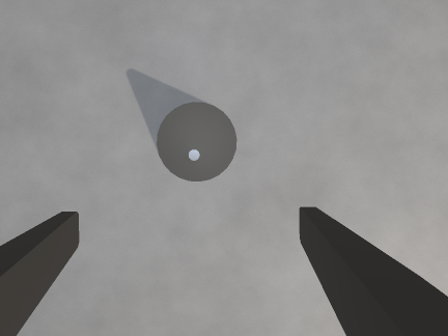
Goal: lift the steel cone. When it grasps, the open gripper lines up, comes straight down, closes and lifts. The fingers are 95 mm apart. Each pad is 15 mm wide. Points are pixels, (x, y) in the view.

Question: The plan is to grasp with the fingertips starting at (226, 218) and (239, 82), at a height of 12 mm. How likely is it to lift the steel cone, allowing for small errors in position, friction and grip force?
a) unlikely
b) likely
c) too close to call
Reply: a
